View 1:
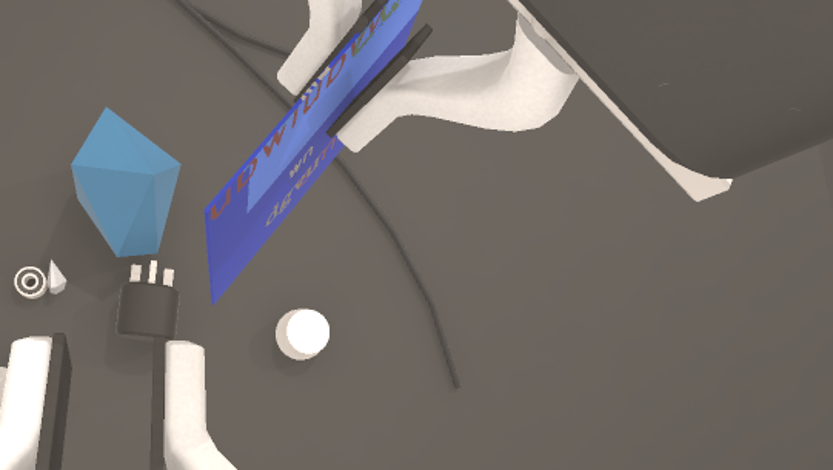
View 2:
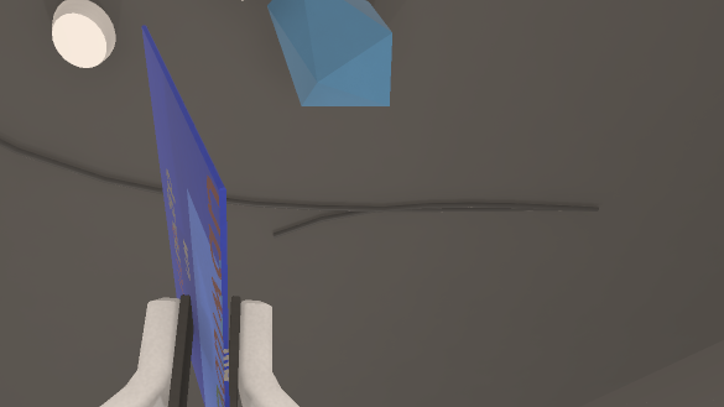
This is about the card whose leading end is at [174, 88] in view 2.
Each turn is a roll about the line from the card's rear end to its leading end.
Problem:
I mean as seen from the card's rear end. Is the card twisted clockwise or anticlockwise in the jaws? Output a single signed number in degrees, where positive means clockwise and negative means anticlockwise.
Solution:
+18.6
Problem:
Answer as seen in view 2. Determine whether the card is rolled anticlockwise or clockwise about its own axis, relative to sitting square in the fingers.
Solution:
anticlockwise
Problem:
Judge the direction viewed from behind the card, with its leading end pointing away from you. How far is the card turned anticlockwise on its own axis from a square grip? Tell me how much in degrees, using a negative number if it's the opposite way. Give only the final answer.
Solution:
-18.6
